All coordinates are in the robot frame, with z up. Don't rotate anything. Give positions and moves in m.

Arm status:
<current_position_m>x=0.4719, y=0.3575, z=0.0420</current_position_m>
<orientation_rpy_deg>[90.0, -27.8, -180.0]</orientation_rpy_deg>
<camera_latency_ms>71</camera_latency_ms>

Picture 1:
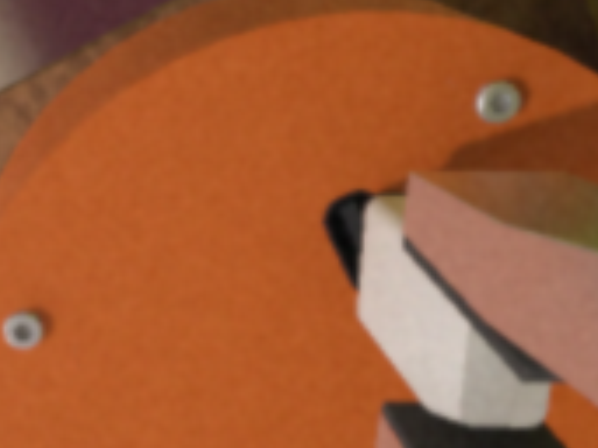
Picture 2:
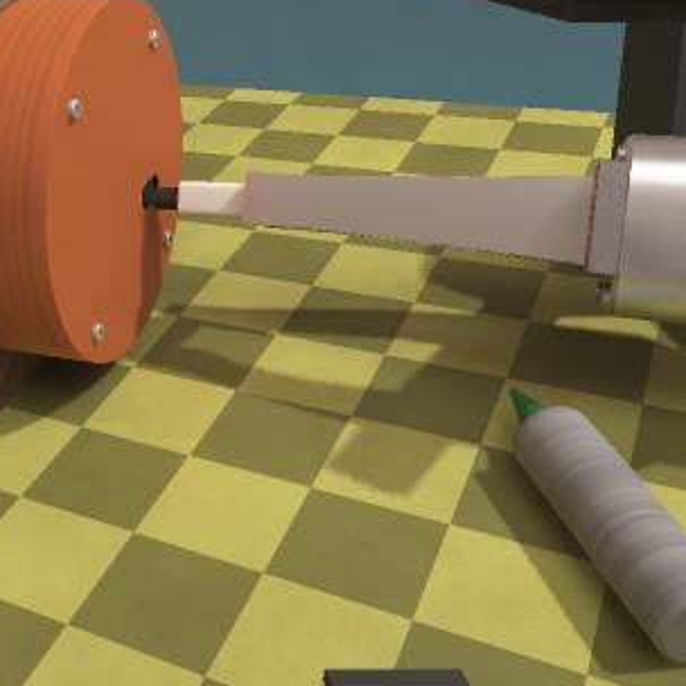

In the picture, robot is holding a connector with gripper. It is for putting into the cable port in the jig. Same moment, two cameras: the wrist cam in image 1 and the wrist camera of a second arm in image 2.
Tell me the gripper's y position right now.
0.3575

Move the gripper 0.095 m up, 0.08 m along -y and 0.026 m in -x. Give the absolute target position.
x=0.4459, y=0.2775, z=0.1370
